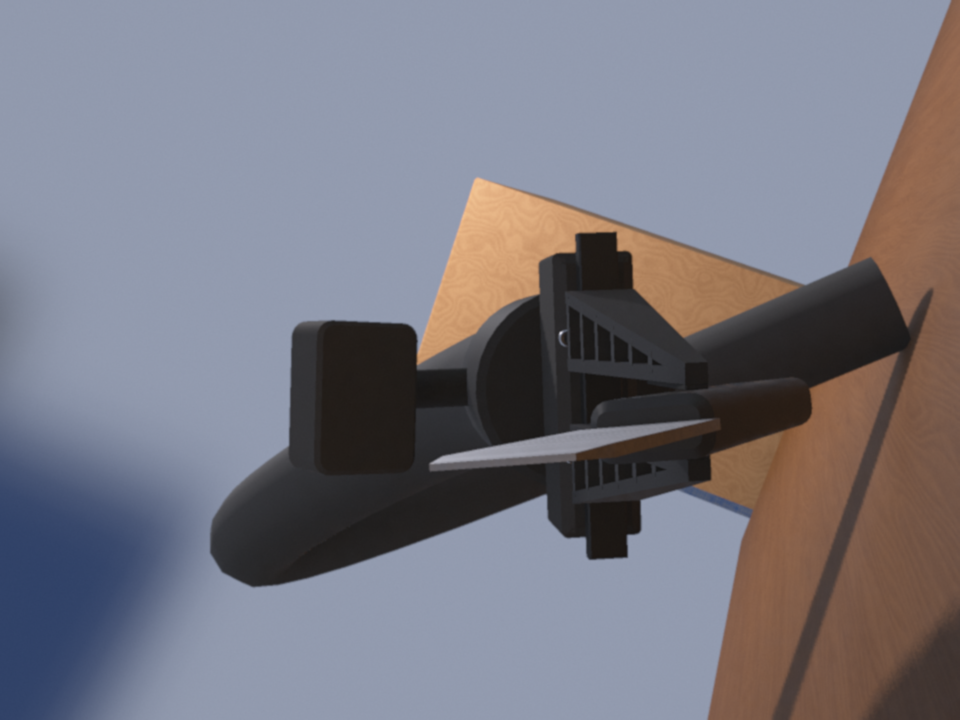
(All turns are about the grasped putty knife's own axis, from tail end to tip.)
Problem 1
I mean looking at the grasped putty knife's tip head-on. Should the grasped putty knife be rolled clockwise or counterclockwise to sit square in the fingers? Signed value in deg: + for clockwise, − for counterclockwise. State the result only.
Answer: 5
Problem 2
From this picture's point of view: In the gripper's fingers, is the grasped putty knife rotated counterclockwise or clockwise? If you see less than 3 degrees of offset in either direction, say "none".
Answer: counterclockwise
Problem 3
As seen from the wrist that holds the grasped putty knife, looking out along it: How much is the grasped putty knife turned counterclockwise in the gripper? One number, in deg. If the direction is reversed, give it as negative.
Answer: -5
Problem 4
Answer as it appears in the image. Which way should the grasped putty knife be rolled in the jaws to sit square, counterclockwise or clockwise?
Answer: clockwise
